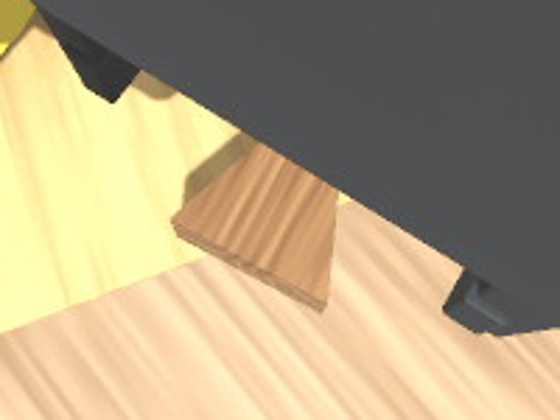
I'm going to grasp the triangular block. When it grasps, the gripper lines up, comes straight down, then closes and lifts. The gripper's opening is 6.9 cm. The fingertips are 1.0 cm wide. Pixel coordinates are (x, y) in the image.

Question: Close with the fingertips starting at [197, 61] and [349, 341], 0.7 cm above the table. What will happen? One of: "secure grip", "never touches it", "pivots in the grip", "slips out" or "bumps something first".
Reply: secure grip
